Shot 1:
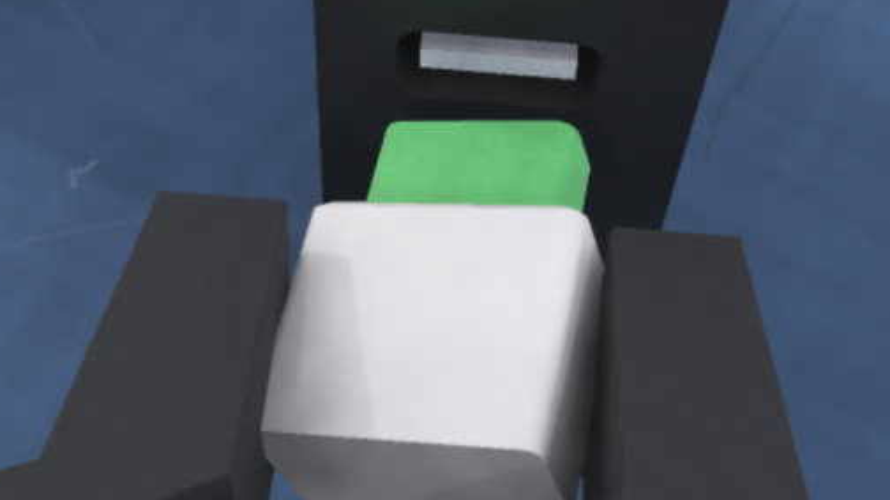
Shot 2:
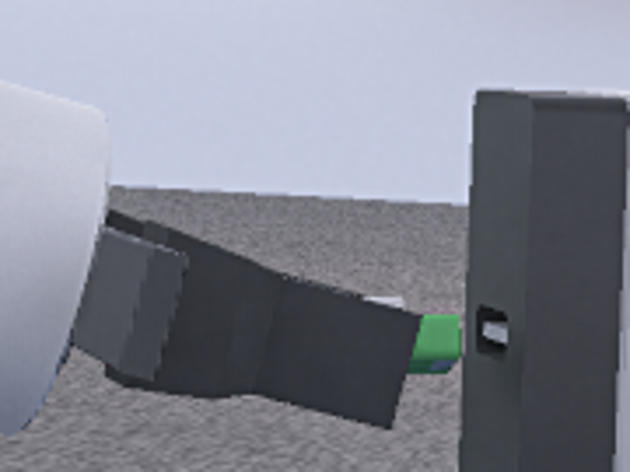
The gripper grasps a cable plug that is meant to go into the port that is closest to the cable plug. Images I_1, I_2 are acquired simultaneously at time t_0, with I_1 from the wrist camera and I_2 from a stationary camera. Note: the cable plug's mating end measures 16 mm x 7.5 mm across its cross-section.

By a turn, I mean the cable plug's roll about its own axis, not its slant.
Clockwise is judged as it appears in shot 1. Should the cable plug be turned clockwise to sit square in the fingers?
Yes
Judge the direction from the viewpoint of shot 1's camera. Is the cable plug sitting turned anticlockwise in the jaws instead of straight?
Yes
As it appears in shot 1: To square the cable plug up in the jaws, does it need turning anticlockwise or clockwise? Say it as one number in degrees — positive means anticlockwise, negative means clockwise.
-18.0
